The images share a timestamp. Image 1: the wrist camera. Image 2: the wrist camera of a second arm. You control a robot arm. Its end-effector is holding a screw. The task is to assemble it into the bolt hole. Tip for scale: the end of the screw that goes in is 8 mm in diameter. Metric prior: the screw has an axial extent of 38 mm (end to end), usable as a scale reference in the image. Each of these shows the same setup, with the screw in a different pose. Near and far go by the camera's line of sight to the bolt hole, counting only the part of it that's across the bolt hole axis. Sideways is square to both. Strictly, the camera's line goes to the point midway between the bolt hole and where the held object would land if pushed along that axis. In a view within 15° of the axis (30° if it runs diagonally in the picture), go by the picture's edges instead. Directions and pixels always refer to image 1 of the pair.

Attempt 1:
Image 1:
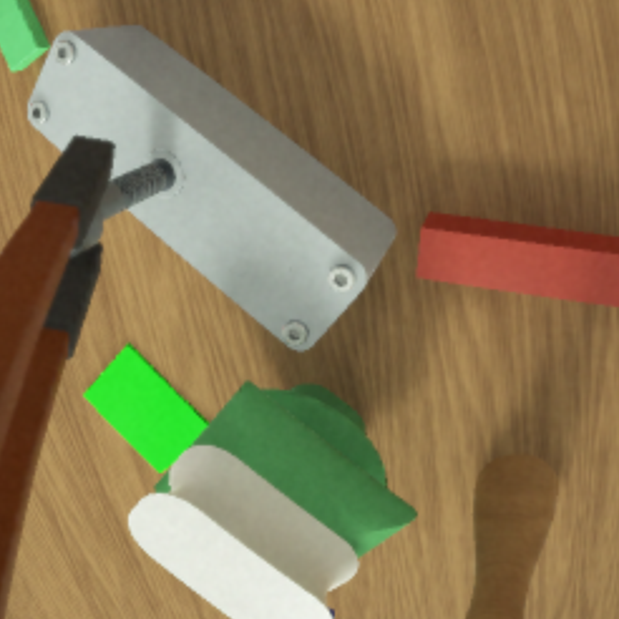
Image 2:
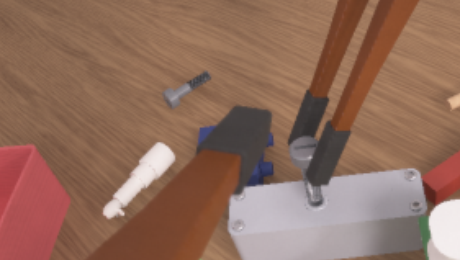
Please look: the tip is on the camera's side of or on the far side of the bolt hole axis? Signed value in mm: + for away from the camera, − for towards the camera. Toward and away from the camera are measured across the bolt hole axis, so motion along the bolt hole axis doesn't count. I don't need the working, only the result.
0.0

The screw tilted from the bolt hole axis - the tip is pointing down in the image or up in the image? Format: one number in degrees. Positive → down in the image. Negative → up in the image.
0
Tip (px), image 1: (153, 178)
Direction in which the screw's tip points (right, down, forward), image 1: [0.44, -0.26, 0.86]
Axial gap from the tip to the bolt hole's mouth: 3.6 mm

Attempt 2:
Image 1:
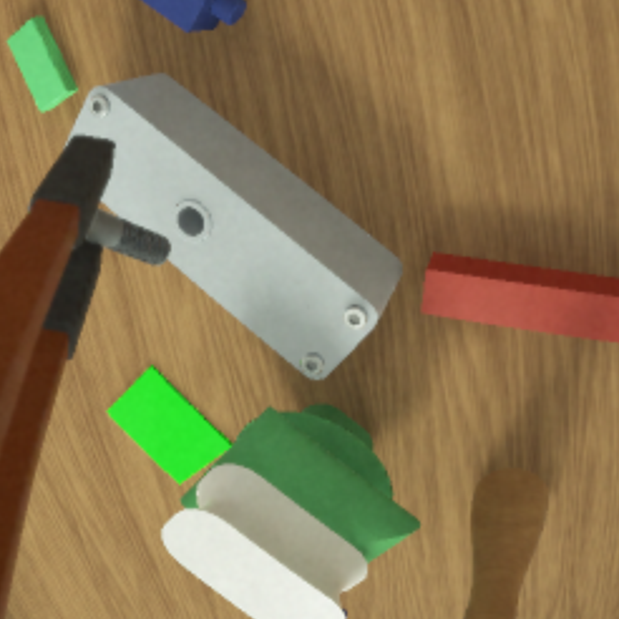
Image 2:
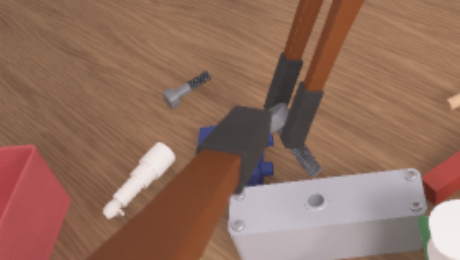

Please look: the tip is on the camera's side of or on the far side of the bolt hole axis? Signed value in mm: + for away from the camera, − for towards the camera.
-2.0

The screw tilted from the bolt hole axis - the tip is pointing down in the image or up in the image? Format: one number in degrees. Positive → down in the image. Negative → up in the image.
32
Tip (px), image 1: (159, 250)
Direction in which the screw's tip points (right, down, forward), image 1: [0.52, 0.31, 0.79]
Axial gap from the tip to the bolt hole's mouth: 21.4 mm

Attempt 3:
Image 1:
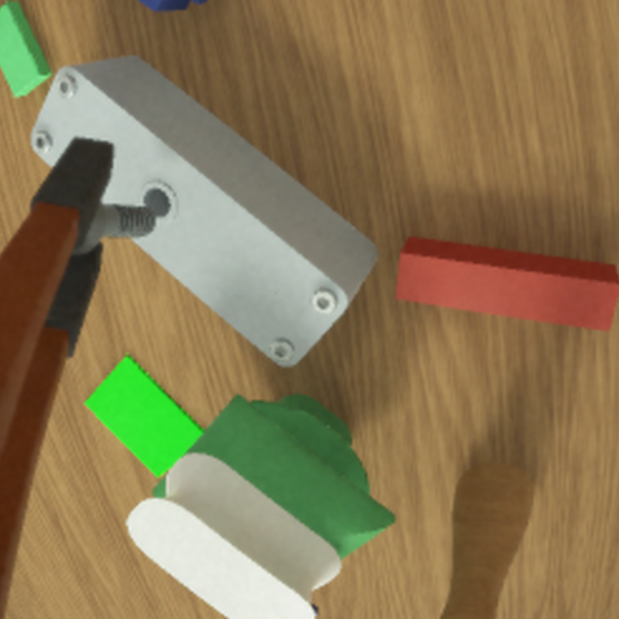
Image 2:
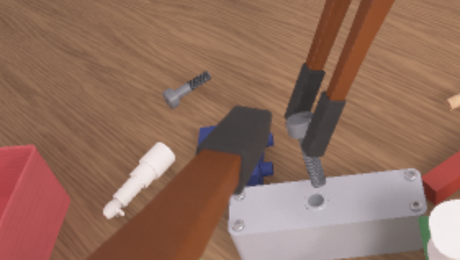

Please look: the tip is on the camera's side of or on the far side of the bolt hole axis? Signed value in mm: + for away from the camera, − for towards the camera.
-2.4

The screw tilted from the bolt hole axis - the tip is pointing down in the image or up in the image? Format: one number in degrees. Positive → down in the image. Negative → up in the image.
14
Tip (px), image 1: (143, 221)
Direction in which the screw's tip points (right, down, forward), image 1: [0.35, 0.06, 0.93]
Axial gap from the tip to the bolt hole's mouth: 12.1 mm

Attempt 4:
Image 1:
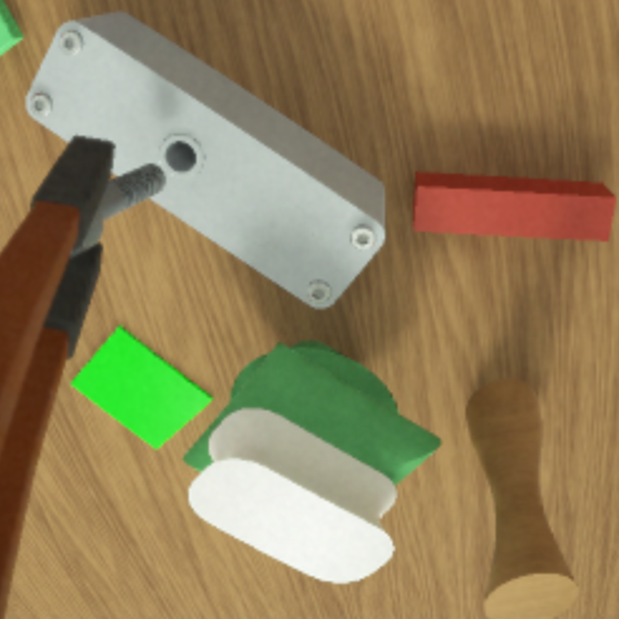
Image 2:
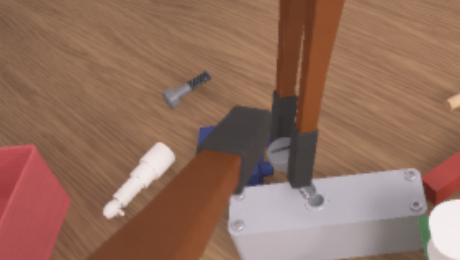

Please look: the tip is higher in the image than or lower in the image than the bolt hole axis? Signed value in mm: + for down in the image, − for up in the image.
2.3

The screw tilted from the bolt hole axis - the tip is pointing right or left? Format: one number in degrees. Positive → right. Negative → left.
13
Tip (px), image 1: (153, 178)
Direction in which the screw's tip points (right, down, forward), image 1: [0.44, -0.26, 0.86]
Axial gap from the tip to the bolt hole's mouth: 11.8 mm
